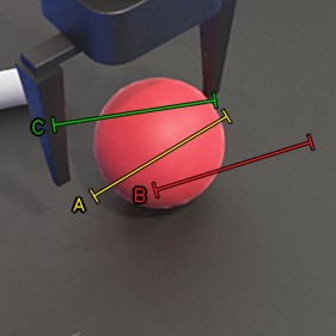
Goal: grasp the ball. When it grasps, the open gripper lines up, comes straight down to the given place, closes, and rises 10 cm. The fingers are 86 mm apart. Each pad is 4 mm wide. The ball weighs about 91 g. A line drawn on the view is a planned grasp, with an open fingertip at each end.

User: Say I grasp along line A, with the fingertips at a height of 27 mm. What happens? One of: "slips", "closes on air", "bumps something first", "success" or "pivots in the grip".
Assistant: success
